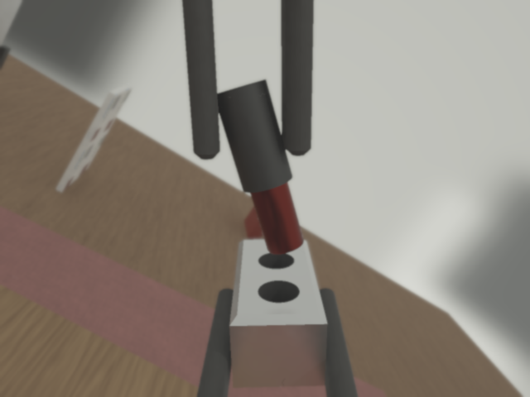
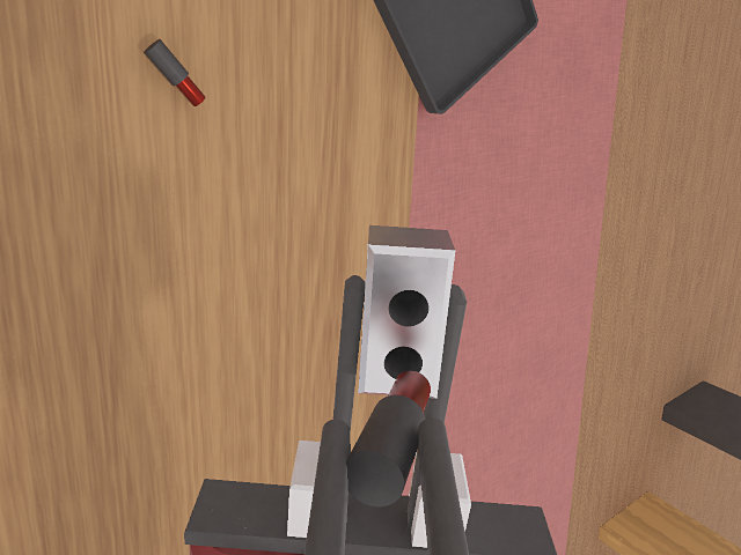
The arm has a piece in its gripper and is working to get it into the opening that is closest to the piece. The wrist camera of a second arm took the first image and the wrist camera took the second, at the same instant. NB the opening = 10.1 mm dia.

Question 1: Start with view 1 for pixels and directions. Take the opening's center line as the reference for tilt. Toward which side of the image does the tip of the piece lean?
Right
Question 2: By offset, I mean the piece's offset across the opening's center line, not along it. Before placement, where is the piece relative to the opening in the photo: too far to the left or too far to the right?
It's too far to the right.
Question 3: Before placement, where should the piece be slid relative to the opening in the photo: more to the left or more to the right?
It should be slid more to the left.
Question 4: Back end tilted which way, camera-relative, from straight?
Away from the camera.
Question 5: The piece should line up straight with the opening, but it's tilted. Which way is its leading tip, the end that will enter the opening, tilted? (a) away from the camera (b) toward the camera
b
